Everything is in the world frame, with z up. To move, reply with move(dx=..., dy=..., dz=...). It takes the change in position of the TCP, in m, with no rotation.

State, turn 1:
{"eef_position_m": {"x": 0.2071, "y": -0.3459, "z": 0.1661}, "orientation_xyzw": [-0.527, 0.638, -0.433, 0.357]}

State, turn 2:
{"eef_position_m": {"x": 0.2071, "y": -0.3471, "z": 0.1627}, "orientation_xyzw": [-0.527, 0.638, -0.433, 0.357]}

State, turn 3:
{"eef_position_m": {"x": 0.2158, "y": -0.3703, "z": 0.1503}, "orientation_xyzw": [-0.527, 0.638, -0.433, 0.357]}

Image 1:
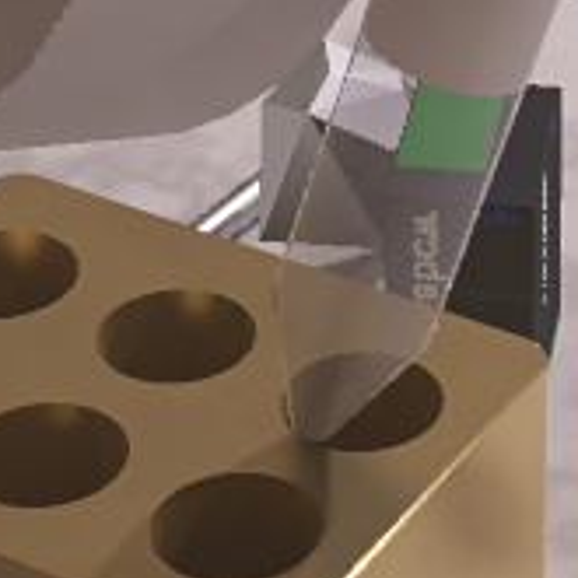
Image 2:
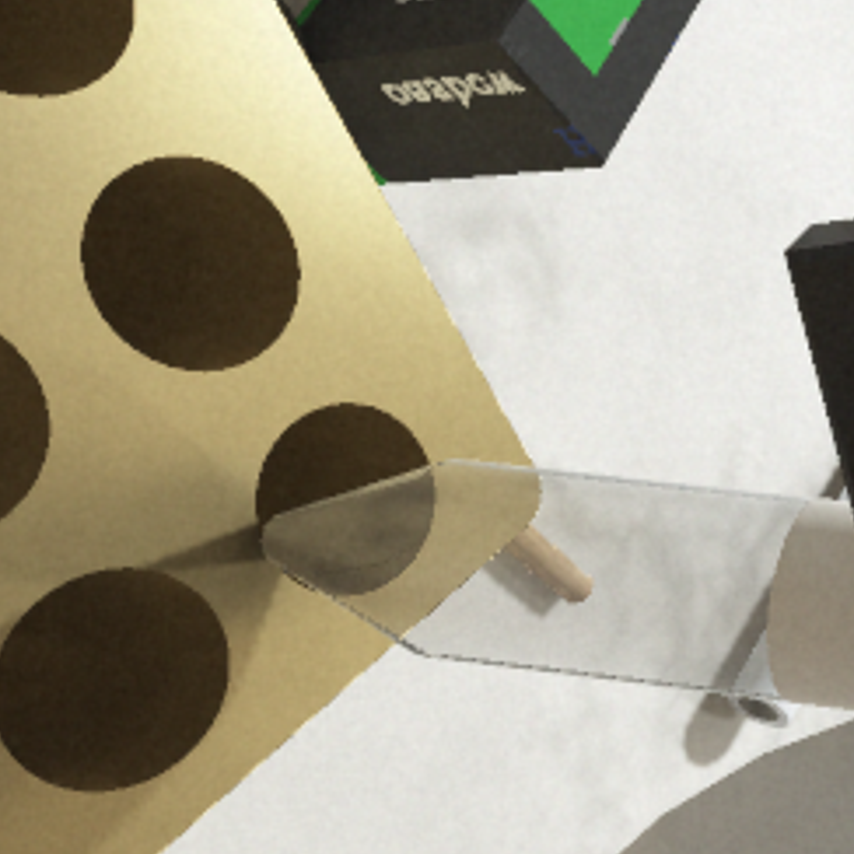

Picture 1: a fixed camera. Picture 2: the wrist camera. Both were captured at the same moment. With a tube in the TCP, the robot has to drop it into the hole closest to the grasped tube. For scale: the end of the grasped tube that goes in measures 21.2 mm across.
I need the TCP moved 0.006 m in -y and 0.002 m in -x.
move(dx=-0.0020, dy=-0.0060, dz=0.0000)

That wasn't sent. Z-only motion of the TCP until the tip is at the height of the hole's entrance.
move(dx=0.0000, dy=0.0000, dz=-0.0010)
